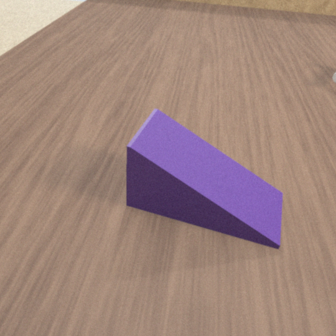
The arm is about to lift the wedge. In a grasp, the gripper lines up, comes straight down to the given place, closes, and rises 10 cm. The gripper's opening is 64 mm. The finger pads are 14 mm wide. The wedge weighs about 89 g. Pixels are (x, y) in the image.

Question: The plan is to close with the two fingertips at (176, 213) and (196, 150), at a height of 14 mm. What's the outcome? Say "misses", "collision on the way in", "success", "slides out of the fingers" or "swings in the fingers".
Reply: success
